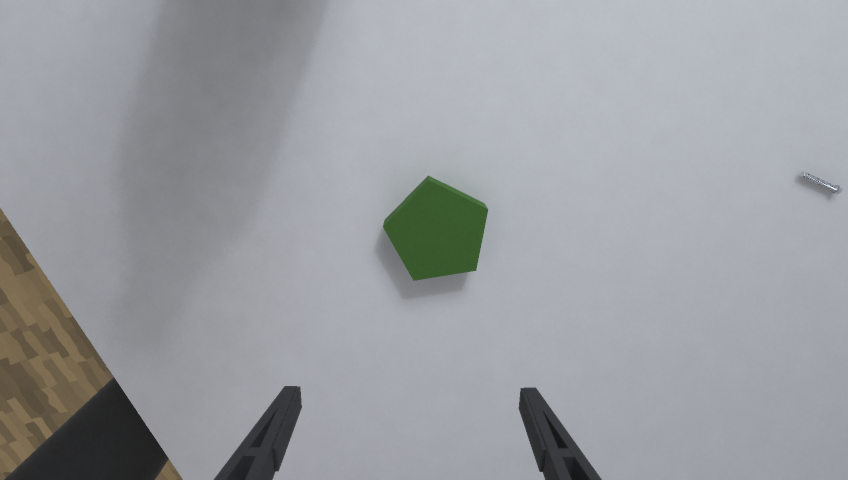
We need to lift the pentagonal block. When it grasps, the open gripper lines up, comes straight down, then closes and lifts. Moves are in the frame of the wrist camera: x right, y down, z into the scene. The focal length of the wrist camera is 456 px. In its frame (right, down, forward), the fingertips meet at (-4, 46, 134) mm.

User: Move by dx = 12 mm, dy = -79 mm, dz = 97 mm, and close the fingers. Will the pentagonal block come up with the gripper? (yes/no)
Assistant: no

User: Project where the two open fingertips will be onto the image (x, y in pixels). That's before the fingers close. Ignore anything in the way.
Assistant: (376, 173) and (502, 175)

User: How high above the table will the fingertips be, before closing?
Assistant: 11 mm

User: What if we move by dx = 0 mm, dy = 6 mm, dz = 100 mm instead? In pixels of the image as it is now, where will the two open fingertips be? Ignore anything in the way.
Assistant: (354, 341) and (478, 342)

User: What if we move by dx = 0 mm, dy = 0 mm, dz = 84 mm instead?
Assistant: (348, 336) and (482, 337)

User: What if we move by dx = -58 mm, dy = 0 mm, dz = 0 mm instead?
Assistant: (103, 395) and (323, 397)
